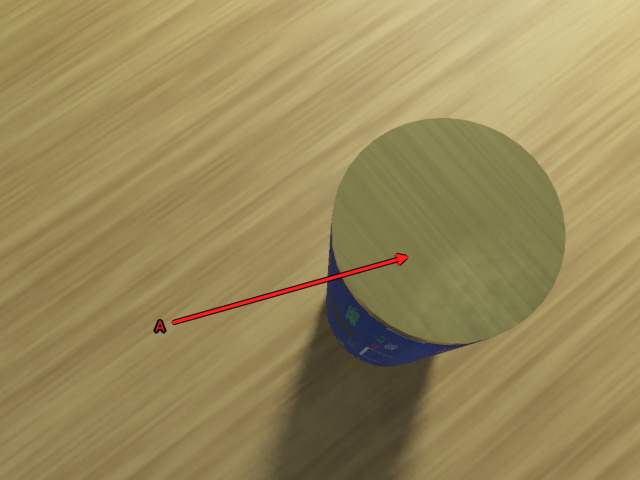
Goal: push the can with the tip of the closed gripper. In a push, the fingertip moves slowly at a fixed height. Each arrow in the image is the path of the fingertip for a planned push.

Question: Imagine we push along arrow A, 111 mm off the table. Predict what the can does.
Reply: It starts to tip over.
